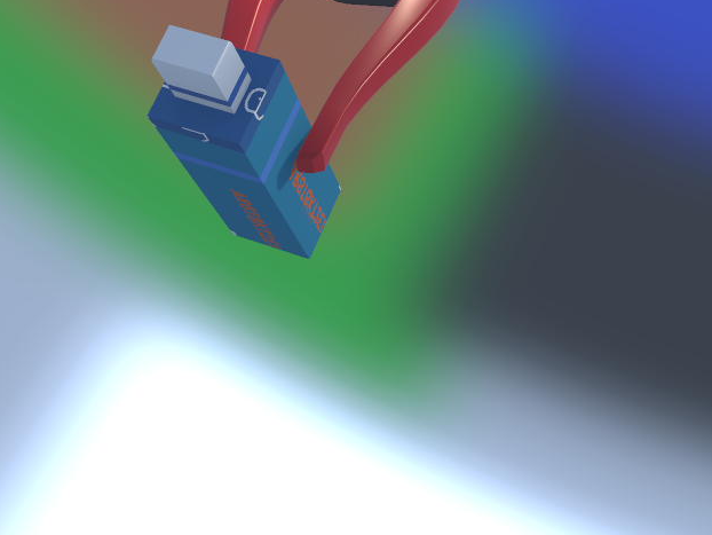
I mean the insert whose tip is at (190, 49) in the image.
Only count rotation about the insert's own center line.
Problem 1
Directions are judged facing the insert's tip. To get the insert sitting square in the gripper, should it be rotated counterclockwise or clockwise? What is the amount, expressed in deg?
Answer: 11° counterclockwise
